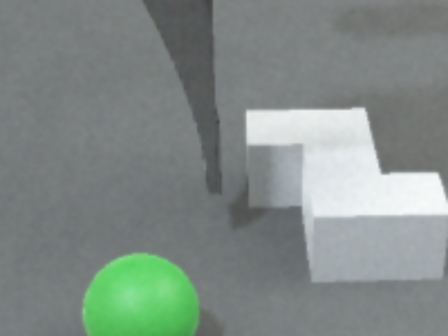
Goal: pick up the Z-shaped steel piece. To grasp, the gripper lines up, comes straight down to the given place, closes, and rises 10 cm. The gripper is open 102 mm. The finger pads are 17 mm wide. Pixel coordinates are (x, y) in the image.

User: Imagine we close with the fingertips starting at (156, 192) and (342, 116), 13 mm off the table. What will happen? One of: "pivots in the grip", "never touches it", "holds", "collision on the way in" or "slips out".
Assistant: slips out
